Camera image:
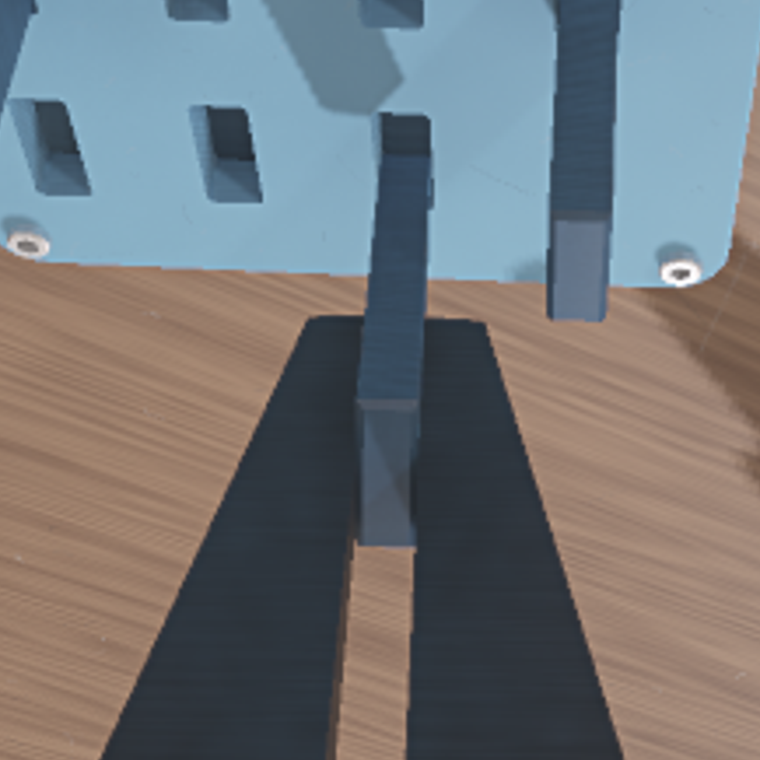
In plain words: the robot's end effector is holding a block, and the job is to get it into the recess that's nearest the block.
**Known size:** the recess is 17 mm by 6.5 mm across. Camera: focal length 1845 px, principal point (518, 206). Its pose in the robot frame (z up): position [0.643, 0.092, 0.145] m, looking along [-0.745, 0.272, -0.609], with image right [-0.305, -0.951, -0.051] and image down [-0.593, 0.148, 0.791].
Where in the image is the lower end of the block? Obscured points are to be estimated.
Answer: (404, 217)
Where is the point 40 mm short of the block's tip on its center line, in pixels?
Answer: (389, 437)
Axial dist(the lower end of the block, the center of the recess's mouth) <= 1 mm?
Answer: no
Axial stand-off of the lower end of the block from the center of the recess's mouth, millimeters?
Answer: 8 mm
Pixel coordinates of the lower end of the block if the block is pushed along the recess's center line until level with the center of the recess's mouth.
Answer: (410, 162)
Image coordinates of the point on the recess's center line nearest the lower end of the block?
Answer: (396, 218)
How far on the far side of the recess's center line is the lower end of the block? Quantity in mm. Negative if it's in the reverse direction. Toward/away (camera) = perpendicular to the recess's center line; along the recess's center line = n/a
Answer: 0
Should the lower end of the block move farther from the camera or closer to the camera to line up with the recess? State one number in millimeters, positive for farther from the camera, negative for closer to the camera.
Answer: 0
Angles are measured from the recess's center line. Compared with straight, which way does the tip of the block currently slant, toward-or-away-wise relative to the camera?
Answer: Away from the camera
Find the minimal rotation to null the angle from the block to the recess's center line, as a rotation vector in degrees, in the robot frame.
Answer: [-11, -21, 0]
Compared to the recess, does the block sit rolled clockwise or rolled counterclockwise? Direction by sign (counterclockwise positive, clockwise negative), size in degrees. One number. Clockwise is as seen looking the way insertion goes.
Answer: -2
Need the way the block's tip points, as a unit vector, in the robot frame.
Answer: [-0.36, 0.19, -0.91]
